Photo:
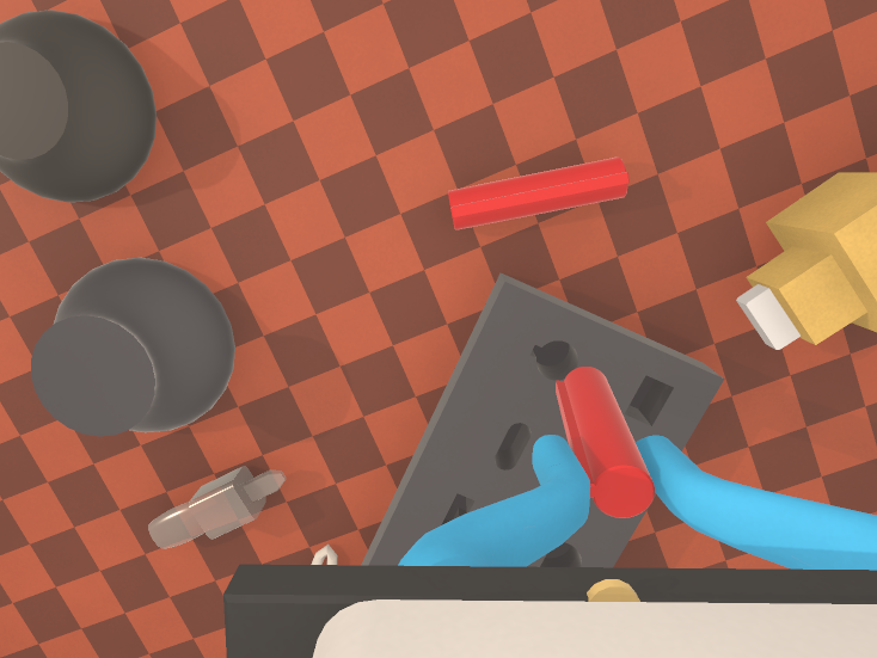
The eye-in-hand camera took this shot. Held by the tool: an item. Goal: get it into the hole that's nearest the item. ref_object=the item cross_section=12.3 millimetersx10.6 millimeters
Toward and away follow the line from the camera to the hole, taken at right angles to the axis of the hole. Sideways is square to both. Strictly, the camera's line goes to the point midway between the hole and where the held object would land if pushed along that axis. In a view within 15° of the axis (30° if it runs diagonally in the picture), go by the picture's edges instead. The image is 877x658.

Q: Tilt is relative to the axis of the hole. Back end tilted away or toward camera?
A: away

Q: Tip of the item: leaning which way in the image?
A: Right

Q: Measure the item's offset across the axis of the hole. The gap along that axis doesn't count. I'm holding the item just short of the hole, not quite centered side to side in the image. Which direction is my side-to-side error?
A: Rightward.

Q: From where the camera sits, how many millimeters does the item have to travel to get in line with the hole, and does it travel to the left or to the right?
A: 2.7 mm, to the left

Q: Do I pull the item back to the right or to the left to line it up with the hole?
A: left

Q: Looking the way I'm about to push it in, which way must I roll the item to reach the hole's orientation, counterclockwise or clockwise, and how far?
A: Clockwise, 24°.

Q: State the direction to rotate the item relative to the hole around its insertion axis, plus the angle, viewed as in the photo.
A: clockwise, 24°

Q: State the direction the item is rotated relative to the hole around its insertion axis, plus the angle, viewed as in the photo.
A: counterclockwise, 24°

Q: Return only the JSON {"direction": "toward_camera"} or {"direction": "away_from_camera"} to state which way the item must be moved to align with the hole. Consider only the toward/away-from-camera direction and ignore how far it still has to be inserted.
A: {"direction": "toward_camera"}

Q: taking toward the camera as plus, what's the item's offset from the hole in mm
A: -3.6 mm

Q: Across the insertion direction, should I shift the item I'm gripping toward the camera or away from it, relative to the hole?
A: I should shift it toward the camera.
